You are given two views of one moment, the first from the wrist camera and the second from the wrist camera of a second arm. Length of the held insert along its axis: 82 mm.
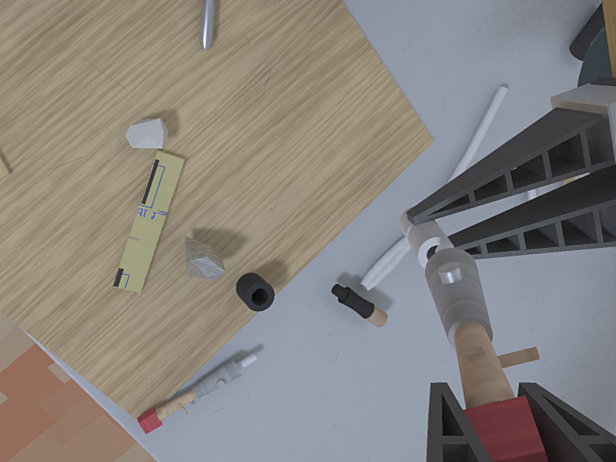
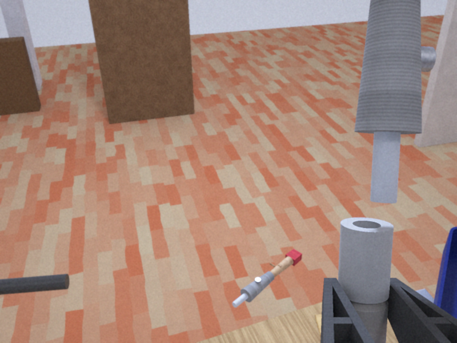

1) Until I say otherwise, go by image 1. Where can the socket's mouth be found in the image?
(436, 254)
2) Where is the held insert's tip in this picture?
(444, 251)
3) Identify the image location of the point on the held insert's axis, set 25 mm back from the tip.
(457, 292)
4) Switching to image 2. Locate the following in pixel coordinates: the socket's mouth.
(366, 224)
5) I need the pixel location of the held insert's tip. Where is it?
(383, 201)
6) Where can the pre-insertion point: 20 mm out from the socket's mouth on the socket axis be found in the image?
(372, 124)
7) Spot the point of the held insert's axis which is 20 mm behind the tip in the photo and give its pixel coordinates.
(389, 99)
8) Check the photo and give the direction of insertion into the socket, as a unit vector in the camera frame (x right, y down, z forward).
[0.00, 0.99, 0.17]
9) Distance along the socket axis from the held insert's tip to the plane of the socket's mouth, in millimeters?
5.0 mm
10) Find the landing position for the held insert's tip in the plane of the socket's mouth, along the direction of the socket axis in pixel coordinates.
(381, 226)
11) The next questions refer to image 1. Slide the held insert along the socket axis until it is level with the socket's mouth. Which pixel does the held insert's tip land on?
(440, 244)
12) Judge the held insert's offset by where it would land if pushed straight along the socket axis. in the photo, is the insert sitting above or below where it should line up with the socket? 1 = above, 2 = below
1
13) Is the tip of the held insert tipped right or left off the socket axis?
Right
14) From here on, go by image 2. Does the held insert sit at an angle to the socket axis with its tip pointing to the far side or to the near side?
Near side
